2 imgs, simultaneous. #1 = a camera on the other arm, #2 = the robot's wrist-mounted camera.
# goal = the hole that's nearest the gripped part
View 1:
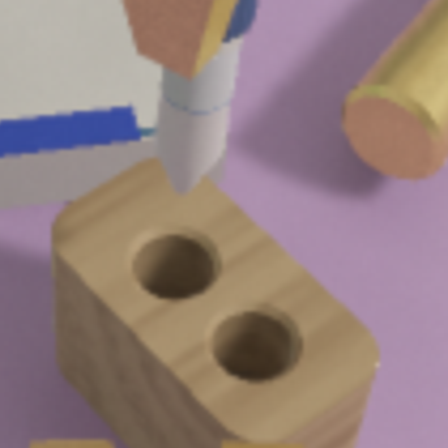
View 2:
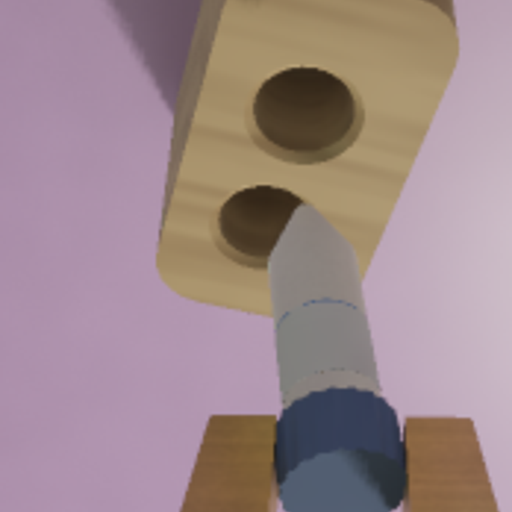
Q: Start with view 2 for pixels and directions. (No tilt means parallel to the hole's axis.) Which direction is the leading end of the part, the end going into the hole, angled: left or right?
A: left
